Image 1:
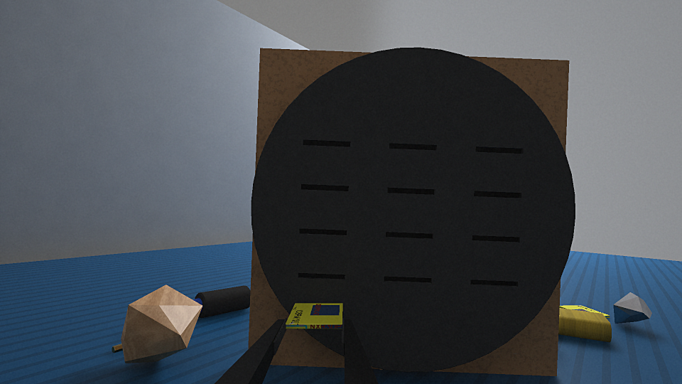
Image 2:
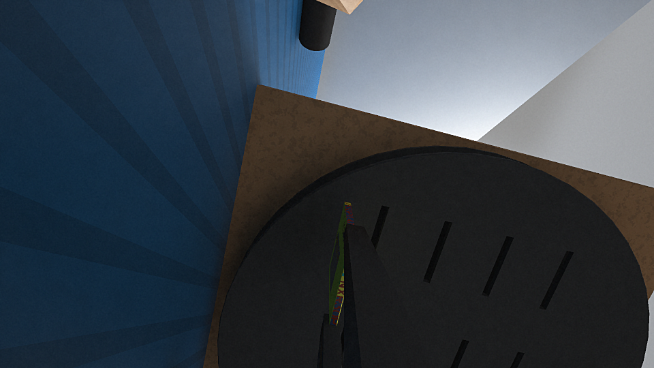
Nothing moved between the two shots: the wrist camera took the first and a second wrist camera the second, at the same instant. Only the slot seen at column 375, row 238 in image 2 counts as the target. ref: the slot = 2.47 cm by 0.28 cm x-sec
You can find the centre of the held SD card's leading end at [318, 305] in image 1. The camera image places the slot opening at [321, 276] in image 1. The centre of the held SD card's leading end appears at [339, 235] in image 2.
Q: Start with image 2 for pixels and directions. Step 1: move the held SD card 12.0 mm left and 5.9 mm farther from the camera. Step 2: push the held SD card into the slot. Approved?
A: No. That move goes the wrong way. Roll the held SD card 2 deg clockwise, as seen from its back end. Move the held SD card 12.0 mm right and 5.9 mm farther from the camera. Then slide it straight in.
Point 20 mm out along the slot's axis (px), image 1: [318, 285]
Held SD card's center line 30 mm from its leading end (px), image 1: [314, 325]
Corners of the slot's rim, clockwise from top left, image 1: [297, 272], [345, 274], [344, 280], [297, 278]
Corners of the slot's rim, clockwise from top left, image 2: [381, 205], [389, 207], [369, 269], [362, 267]
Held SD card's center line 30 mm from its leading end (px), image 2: [342, 282]
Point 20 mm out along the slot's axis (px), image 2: [383, 265]
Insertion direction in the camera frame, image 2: [0.00, -0.29, 0.96]
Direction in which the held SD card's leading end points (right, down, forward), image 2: [0.00, -0.29, 0.96]
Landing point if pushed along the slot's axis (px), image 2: [339, 228]
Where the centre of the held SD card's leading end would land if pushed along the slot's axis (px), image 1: [319, 302]
